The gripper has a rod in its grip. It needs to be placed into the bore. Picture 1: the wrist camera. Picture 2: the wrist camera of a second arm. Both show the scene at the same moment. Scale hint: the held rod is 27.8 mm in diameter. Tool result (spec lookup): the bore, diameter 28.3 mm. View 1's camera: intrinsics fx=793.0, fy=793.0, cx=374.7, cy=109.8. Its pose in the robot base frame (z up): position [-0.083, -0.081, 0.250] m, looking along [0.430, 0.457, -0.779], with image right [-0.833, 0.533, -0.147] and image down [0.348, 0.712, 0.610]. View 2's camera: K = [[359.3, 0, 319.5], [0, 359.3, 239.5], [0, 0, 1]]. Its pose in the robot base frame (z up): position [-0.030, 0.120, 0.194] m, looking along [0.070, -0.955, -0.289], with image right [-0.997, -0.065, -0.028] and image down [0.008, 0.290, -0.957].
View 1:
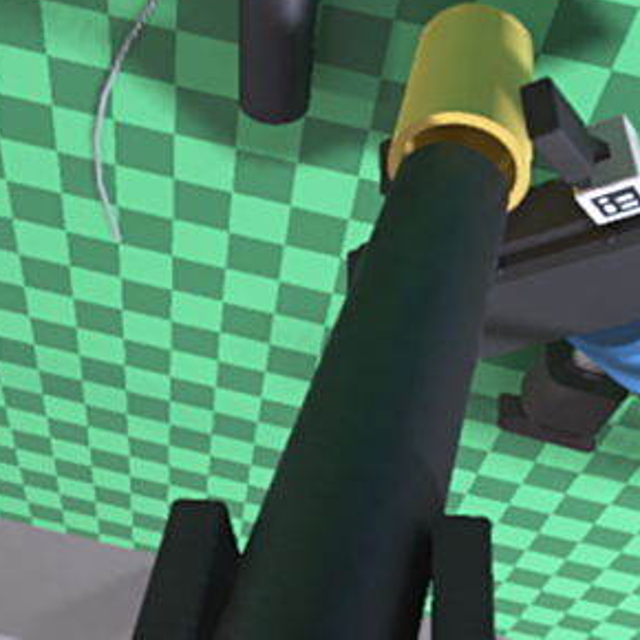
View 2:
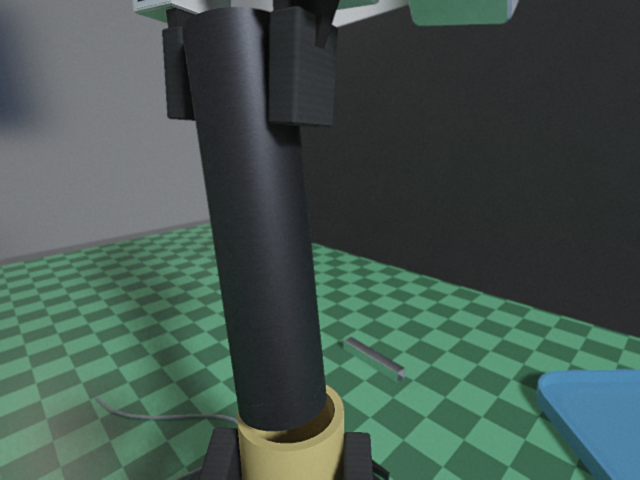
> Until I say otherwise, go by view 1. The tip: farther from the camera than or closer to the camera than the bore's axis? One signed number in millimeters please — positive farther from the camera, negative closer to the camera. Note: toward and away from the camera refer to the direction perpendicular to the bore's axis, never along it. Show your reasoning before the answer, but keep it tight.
View 1: tip at (451, 189), bore at (457, 170)
View 2: tip at (283, 400), bore at (291, 409)
Let g be the gap along the axis, d the offset away from view 1's camera, and s the offset to the right in view 1
s ≈ -0.8 mm
In view 1 it looks 4.7 mm out along the axis: 0.63 g + 0.78 d = 4.7
In view 2 it looks 2.7 mm out along the axis: 0.79 g - 0.43 d - 0.44 s = 2.7
Solving: g = 4.3 mm, d = 2.5 mm
Answer: 2.5
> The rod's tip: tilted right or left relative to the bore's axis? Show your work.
Tip at (451, 189)
50 mm back along its center line: (400, 358)
If it were straight, that would be at (425, 363)
The difference has a component of 25.1 px left
At about 5.39 px/mm, that's 25.1 / 5.39 = 4.7 mm
Its rear end leans asin(4.7 / 50) = 5° that way, so its tip points right
Answer: Right
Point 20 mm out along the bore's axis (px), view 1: (449, 227)
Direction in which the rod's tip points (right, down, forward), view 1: [0.27, -0.55, 0.79]
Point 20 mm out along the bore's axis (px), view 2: (288, 353)
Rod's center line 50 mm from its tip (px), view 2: (264, 245)
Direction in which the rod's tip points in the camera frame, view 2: [0.09, 0.98, 0.17]
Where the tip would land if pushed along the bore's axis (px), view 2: (283, 412)
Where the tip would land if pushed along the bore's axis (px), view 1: (453, 178)
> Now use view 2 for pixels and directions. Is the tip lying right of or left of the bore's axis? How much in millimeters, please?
Left, 2.4 mm
